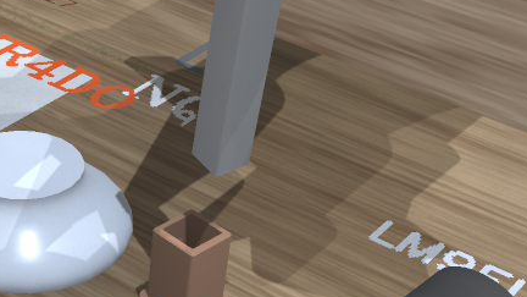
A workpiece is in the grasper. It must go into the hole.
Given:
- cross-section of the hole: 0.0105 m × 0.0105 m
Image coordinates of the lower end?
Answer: [220, 157]
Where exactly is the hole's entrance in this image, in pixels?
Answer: [192, 231]
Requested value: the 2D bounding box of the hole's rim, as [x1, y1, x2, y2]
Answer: [162, 213, 222, 249]
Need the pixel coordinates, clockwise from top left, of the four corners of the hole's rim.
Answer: [162, 229], [192, 213], [222, 232], [192, 249]
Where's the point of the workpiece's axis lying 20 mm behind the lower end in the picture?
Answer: [232, 89]
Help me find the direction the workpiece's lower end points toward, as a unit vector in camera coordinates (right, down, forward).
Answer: [-0.04, 0.66, 0.75]
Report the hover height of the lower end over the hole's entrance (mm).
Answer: 20.3
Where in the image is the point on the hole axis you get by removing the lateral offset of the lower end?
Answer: [200, 160]
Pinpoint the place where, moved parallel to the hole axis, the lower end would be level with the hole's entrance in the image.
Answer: [211, 228]
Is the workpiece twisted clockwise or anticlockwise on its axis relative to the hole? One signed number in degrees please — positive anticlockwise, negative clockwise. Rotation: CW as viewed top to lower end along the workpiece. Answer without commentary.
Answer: -9
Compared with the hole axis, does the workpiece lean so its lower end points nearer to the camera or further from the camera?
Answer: Further
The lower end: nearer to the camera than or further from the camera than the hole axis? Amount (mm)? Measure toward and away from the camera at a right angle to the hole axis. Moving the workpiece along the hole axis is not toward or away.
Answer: 2.1 mm further
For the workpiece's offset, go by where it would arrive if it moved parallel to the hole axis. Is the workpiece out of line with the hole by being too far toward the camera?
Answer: No
